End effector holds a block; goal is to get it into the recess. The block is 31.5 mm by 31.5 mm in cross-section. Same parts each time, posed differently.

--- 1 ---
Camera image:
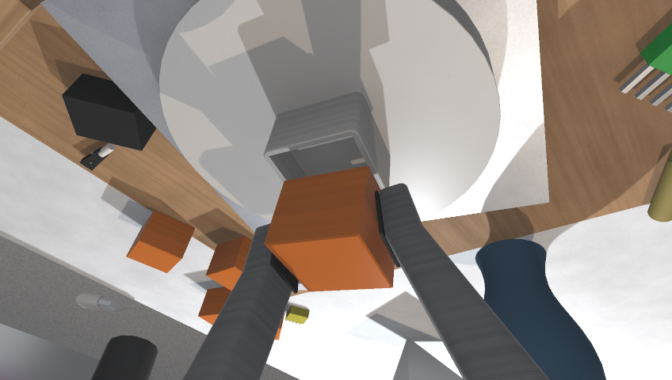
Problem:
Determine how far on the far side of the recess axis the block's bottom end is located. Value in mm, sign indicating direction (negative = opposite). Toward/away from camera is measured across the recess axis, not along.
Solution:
1
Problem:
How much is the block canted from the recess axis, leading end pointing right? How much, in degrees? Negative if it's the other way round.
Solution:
2
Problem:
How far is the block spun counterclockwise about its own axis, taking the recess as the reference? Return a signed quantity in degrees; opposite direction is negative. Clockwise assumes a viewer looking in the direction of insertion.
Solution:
0
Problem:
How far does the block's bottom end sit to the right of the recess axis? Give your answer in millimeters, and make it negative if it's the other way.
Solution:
7
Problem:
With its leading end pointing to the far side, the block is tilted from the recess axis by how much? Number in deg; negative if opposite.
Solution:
-1
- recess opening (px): [327, 177]
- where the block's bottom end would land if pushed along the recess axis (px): [345, 181]
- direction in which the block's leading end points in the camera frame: [0.16, -0.75, 0.64]
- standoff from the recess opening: 10 mm

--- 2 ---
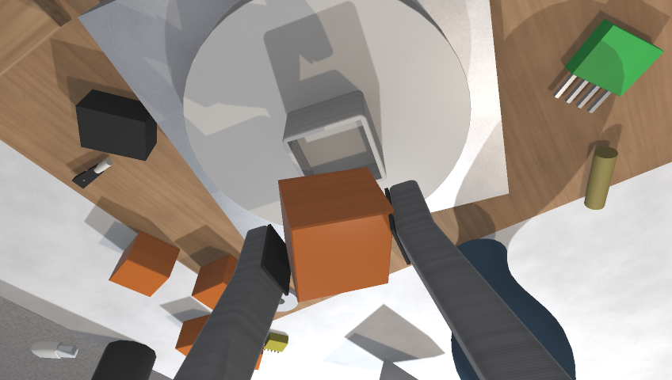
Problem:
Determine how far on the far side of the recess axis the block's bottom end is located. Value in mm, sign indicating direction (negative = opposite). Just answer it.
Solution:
-4
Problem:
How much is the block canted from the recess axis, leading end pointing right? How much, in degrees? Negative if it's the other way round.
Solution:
-14
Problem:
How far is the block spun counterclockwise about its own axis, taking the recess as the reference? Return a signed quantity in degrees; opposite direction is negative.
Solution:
-20
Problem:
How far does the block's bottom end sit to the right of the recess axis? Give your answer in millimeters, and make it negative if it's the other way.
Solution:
-4
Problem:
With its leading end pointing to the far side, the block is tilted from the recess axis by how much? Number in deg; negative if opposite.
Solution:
7
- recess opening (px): [336, 160]
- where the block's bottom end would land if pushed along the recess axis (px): [326, 153]
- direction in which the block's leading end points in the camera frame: [-0.25, -0.54, 0.81]
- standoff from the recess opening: 35 mm
